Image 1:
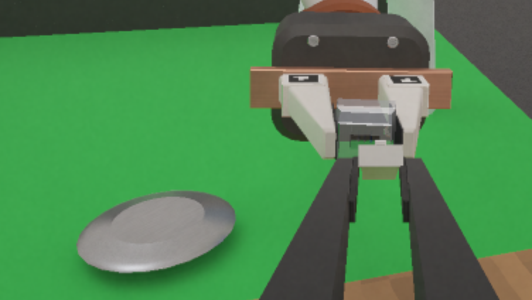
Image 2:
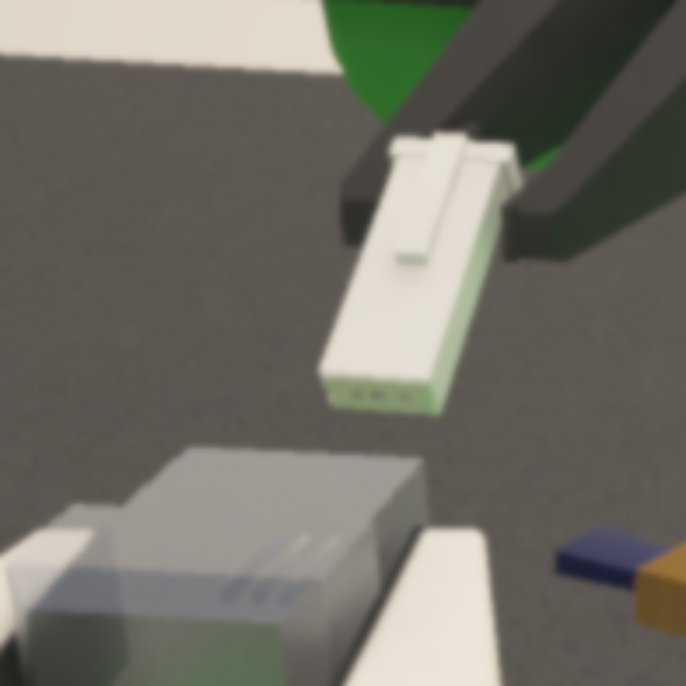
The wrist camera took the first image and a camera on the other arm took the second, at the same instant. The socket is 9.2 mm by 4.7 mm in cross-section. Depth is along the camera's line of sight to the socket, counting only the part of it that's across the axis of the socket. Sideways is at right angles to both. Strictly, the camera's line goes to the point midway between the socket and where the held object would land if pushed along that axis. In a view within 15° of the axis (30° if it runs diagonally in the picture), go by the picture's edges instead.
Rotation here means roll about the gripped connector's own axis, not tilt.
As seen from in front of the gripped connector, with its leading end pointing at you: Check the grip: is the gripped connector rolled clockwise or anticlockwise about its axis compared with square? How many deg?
0 degrees
